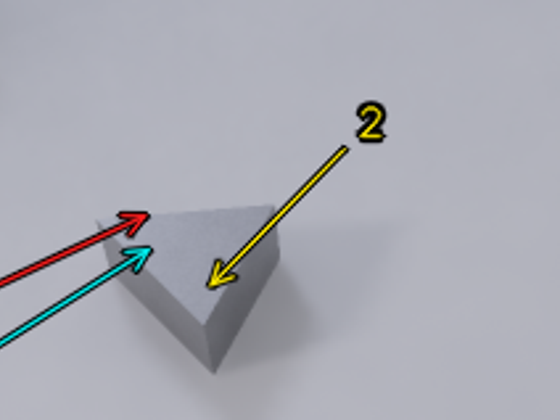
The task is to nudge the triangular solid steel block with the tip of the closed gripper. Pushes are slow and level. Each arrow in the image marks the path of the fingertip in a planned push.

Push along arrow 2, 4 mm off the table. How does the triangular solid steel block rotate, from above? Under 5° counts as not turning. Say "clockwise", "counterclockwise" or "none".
clockwise
